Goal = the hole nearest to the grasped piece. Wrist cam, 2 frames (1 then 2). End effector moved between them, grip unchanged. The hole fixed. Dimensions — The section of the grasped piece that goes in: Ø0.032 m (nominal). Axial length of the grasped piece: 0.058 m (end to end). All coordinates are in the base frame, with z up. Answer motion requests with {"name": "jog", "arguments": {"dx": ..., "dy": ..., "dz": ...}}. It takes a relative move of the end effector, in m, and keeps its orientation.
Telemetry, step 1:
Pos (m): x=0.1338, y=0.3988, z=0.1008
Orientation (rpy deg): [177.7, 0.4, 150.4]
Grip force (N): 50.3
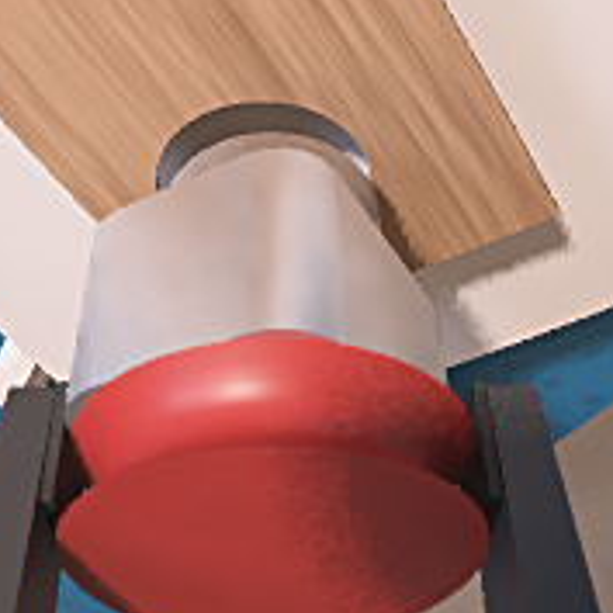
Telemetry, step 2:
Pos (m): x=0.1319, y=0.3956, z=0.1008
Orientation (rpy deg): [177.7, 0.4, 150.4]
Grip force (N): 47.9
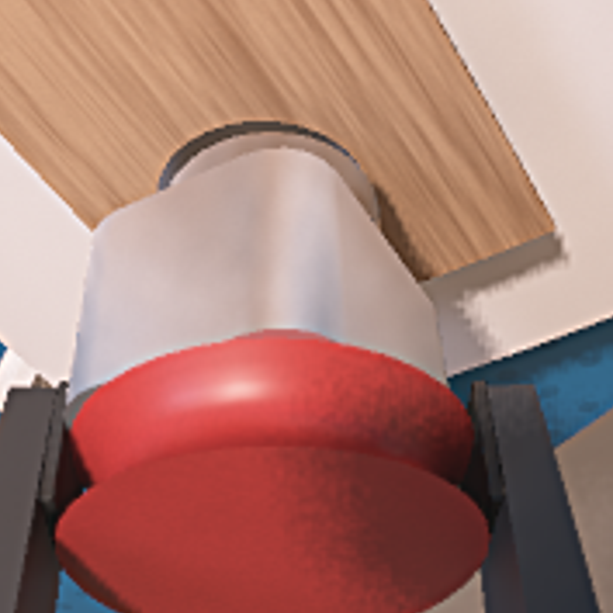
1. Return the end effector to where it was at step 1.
{"name": "jog", "arguments": {"dx": 0.0019, "dy": 0.0032, "dz": 0.0000}}
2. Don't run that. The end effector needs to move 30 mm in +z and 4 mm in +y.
{"name": "jog", "arguments": {"dx": 0.0000, "dy": 0.0040, "dz": 0.0300}}
